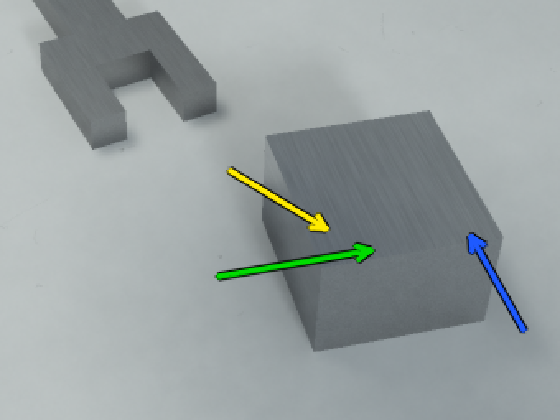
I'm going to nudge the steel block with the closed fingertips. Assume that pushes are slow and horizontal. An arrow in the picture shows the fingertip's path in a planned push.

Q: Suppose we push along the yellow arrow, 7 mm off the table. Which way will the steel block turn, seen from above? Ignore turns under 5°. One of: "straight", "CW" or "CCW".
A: CCW
